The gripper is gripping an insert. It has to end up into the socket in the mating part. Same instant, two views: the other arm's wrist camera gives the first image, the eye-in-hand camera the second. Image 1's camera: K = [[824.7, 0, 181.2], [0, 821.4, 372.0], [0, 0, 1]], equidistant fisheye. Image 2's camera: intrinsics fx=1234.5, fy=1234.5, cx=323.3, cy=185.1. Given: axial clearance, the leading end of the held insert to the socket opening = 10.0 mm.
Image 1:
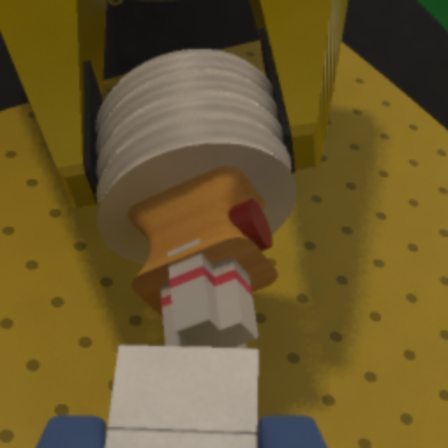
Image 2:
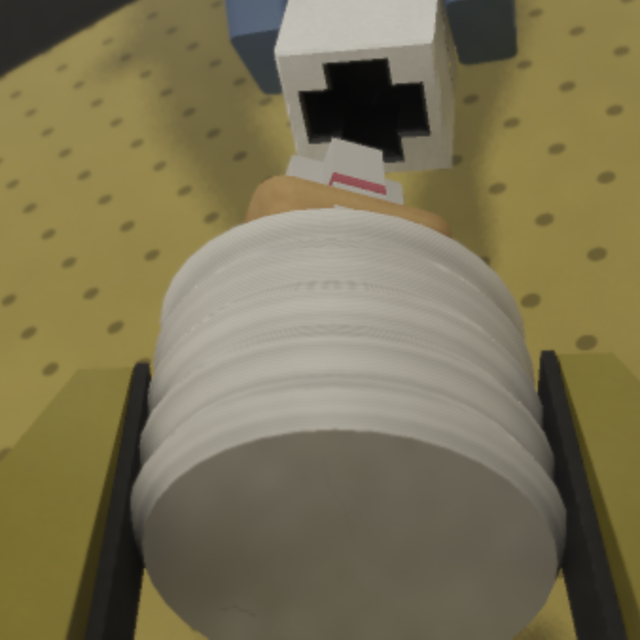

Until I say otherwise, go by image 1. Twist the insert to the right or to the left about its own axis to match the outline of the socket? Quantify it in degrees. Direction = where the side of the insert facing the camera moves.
Right, 27°
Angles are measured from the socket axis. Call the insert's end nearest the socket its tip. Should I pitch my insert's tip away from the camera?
No.
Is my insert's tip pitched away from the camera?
Yes.
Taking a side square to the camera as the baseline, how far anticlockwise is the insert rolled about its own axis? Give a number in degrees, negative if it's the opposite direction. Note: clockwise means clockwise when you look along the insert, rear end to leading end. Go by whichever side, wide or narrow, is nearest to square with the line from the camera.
-24
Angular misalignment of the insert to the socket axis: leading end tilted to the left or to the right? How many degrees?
Right, 8°
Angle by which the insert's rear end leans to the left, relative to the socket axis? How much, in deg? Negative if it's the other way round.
8
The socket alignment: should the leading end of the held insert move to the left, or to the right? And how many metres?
Left, 0.0028 m
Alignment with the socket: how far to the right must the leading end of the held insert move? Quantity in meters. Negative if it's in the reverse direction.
-0.0028
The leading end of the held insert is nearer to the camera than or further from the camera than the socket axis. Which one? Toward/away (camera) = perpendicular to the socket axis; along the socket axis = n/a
Further
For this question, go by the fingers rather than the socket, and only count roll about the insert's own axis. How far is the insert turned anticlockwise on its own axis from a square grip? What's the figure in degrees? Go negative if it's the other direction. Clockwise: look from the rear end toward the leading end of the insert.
-20
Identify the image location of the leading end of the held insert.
[212, 344]
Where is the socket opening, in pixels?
[190, 384]
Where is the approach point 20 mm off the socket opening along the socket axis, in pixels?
[198, 280]
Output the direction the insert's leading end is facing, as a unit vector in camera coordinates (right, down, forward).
[0.08, 0.86, -0.51]
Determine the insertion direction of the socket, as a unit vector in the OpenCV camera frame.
[-0.07, 0.82, -0.57]
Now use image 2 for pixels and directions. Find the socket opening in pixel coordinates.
[364, 113]
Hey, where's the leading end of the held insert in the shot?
[339, 188]
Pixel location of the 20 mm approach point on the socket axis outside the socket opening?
[347, 218]
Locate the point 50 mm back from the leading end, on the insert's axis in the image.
[349, 513]
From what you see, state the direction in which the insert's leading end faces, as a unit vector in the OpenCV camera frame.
[-0.01, -0.54, 0.84]
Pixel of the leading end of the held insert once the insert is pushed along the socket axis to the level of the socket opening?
[347, 138]
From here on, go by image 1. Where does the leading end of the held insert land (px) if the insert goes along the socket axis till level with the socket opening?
[209, 397]
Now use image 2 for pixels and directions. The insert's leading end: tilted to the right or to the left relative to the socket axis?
Left
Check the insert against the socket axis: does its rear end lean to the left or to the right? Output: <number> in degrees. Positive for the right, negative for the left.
6
